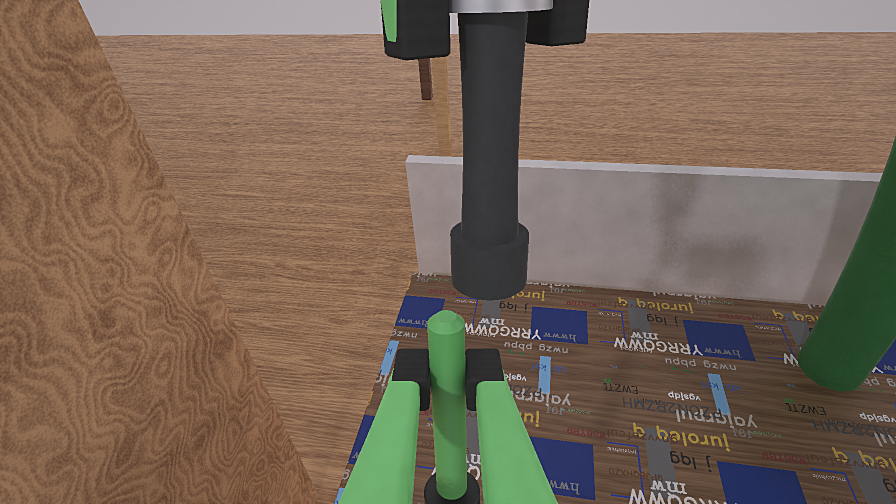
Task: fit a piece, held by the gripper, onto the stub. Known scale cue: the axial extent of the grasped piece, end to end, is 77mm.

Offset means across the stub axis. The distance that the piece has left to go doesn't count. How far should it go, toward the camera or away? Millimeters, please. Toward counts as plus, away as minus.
+2.0 mm
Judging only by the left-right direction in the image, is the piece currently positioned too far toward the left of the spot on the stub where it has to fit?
No
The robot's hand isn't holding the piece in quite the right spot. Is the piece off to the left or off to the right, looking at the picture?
It's off to the right.
